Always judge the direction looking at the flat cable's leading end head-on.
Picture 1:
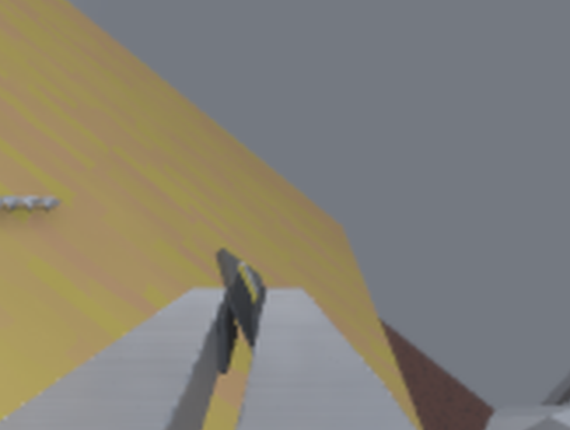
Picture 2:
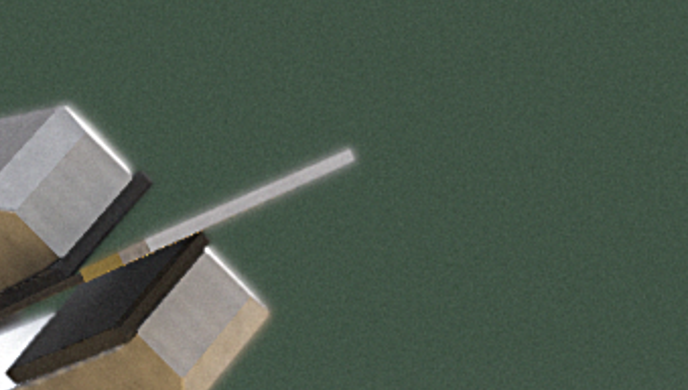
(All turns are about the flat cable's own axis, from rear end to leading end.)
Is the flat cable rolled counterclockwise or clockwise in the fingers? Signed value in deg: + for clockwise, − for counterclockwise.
23
